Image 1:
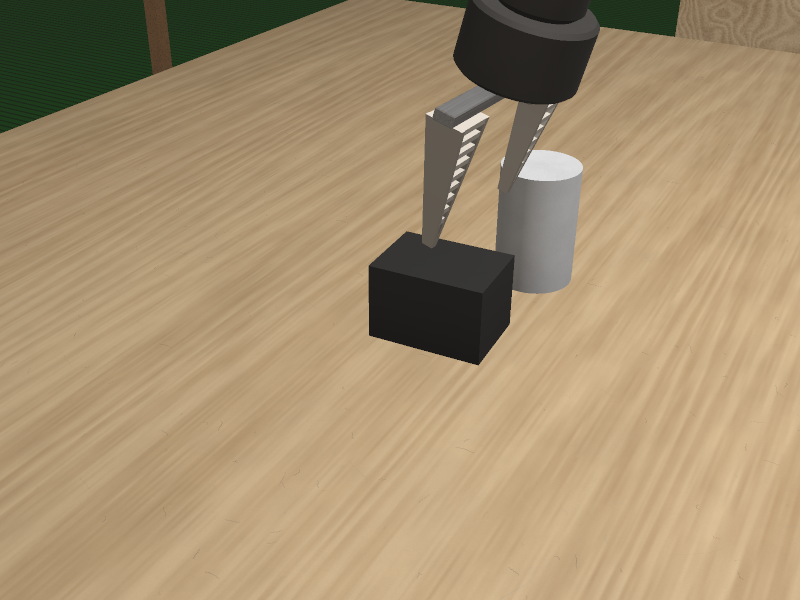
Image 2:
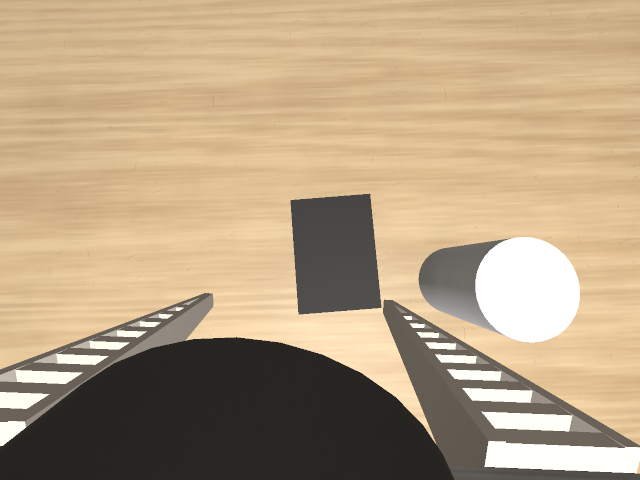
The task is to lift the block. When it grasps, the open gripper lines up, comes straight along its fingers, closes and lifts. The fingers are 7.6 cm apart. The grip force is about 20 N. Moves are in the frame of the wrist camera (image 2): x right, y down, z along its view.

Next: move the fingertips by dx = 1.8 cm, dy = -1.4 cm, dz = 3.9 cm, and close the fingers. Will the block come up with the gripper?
No

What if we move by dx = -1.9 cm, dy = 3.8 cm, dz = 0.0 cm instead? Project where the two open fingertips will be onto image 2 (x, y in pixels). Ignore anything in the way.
(170, 383) and (340, 390)

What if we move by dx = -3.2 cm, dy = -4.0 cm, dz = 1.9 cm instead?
(165, 213) and (312, 218)
